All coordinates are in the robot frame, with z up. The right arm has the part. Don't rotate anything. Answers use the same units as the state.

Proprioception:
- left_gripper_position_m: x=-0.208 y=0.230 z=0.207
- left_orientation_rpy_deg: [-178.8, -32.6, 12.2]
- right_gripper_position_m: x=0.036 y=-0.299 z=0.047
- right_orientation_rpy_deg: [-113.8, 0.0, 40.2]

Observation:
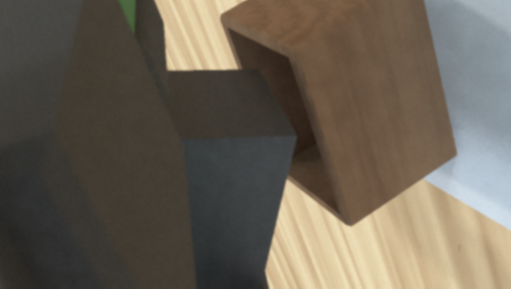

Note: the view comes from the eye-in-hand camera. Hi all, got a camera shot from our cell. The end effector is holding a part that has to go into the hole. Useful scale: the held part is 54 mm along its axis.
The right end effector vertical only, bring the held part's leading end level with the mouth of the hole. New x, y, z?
x=0.036 y=-0.299 z=0.037

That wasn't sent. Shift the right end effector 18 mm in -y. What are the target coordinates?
x=0.036 y=-0.317 z=0.047
